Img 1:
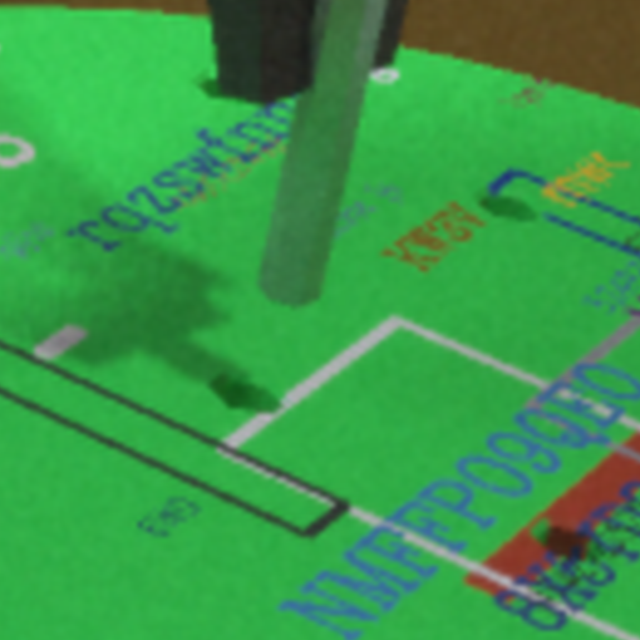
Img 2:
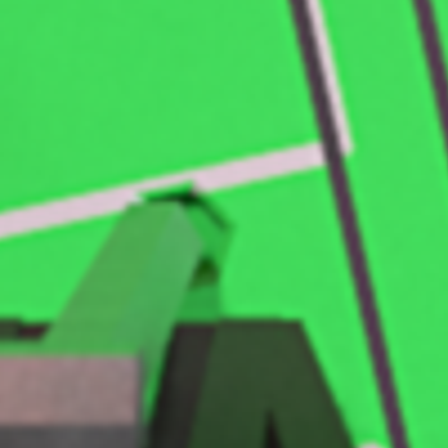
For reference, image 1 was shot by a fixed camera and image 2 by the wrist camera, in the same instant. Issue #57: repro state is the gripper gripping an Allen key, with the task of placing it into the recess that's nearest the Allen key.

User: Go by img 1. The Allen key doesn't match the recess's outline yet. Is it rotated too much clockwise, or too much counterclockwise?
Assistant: It's rotated too much clockwise.
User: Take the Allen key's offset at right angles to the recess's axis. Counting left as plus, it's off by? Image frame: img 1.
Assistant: -1.3 mm
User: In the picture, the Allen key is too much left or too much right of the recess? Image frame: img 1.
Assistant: Too much right
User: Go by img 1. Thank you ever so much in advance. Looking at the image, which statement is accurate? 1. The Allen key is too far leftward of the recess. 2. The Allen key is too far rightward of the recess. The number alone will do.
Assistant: 2
